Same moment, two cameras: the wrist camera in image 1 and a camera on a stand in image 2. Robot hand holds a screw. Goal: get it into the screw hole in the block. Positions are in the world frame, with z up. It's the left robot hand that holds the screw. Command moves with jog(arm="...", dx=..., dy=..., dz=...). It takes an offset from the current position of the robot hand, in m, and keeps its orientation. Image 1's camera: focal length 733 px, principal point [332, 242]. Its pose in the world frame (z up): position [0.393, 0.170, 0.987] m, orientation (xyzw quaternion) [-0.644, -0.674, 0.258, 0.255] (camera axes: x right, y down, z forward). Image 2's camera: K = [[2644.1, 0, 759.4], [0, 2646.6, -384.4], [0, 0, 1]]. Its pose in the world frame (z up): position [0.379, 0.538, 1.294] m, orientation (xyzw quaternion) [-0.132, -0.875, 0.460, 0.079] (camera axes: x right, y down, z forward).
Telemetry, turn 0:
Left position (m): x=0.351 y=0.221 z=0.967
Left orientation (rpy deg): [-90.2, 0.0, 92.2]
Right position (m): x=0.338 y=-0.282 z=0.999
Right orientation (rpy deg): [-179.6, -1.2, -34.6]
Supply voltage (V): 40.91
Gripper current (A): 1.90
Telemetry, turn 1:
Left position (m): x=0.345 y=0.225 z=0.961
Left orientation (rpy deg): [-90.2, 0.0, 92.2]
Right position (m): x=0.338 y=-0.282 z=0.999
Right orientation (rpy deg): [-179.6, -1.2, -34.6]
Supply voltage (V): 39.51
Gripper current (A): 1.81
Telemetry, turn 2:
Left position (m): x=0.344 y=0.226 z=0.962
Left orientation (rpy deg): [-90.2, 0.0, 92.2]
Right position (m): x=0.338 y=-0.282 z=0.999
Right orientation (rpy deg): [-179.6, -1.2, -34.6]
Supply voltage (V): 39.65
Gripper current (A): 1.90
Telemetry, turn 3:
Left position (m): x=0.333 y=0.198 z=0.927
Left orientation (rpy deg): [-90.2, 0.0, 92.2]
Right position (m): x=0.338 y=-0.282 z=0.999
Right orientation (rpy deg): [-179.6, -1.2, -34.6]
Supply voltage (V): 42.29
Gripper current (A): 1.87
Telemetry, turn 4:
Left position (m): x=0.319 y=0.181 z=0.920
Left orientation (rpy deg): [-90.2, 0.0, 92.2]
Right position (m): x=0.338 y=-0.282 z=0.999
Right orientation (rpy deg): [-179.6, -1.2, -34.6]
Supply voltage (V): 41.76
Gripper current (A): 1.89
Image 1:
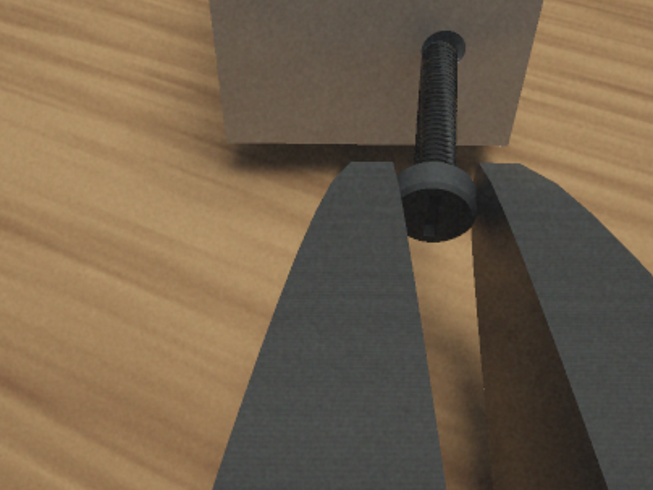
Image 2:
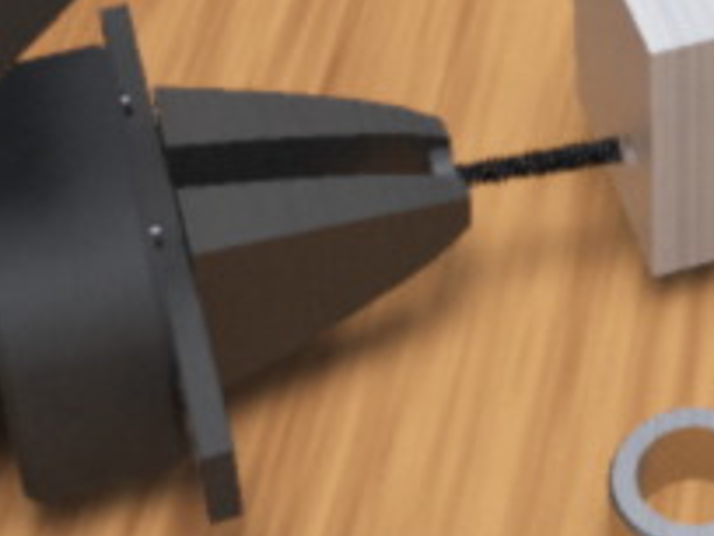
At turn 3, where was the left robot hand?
x=0.333 y=0.198 z=0.927
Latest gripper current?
1.89 A
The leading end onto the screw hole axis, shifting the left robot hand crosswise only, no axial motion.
jog(arm="left", dx=0.000, dy=0.001, dz=0.000)
